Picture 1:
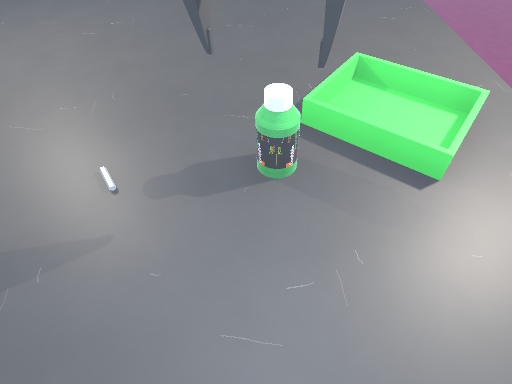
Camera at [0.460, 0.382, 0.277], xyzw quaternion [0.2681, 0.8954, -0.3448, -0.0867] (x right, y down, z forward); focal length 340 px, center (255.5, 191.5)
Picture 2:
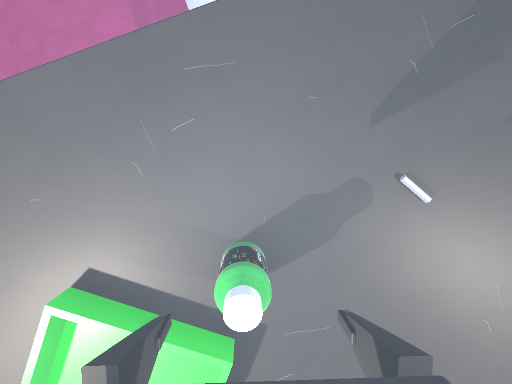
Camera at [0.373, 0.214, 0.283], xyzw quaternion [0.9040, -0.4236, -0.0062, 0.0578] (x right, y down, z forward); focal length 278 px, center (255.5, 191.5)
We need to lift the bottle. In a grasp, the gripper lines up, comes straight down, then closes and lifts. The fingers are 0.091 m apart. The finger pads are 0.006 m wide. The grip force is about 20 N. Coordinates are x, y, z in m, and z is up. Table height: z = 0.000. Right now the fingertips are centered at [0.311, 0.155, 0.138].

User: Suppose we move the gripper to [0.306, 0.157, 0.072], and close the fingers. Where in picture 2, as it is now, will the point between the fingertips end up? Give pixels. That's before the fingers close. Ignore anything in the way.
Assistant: [246, 273]

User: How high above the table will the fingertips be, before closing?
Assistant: 0.072 m

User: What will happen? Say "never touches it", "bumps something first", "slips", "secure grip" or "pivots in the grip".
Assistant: slips

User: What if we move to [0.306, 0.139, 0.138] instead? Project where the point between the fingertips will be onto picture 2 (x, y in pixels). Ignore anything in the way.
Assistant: [272, 340]

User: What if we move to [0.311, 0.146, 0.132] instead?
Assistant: [267, 320]
